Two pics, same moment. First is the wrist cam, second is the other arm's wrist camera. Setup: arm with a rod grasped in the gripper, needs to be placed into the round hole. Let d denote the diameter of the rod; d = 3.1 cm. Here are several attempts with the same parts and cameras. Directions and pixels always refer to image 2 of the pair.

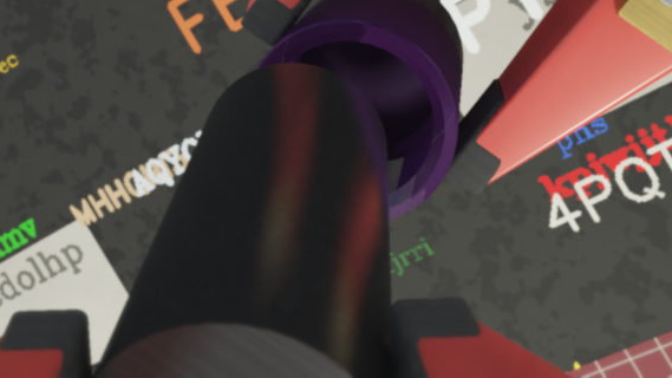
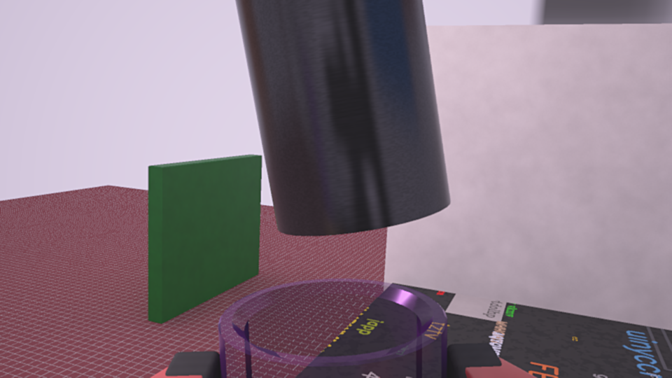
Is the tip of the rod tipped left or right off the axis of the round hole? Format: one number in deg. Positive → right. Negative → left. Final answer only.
8
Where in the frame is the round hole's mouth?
(332, 312)

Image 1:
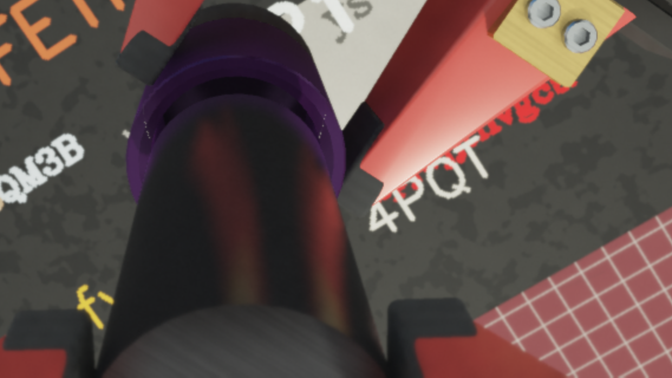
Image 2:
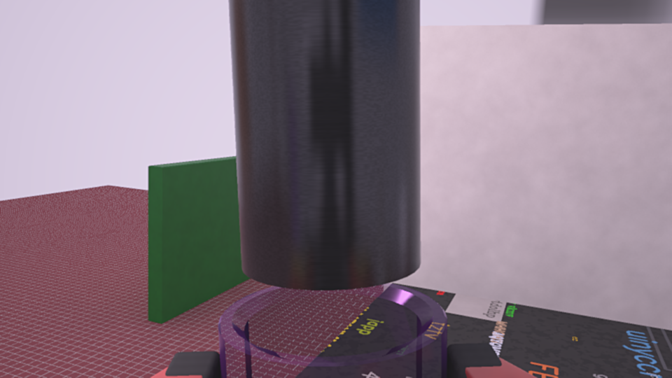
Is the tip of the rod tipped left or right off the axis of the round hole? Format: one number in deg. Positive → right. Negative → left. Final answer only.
0
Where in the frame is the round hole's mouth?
(332, 312)

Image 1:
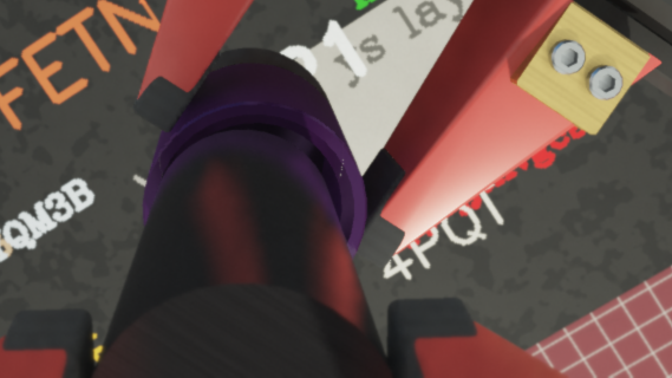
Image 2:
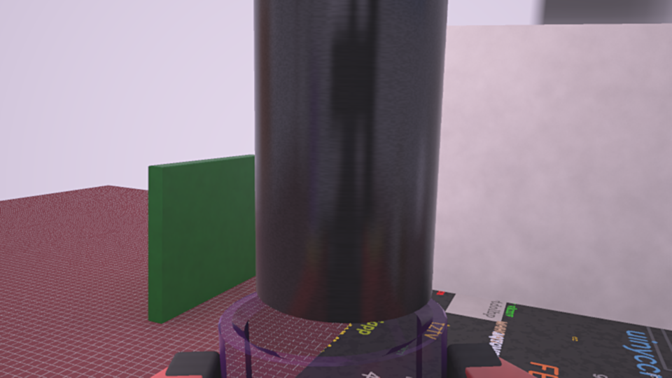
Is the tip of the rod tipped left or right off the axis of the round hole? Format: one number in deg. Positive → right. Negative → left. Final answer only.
-2
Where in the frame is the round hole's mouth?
(332, 312)

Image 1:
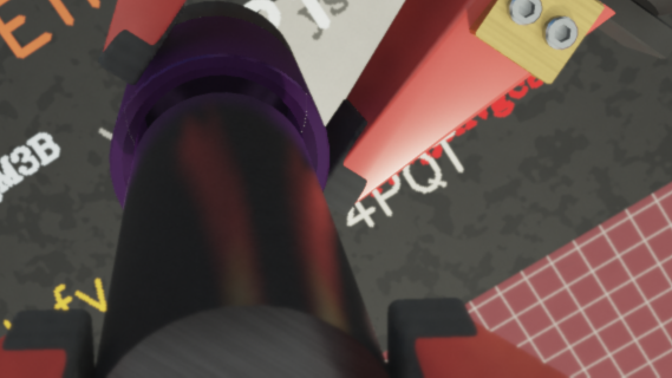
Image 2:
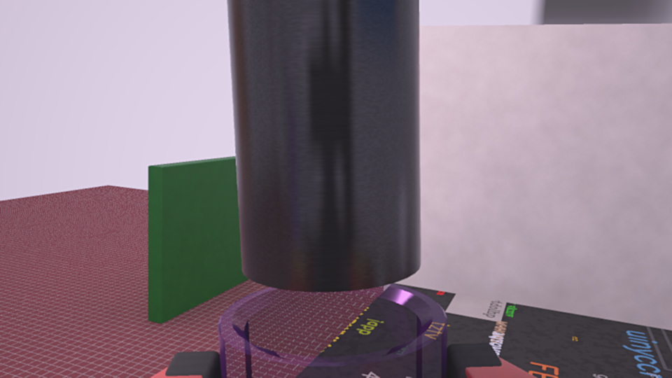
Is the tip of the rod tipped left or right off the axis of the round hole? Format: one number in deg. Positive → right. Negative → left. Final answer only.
0
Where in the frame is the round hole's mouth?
(332, 312)
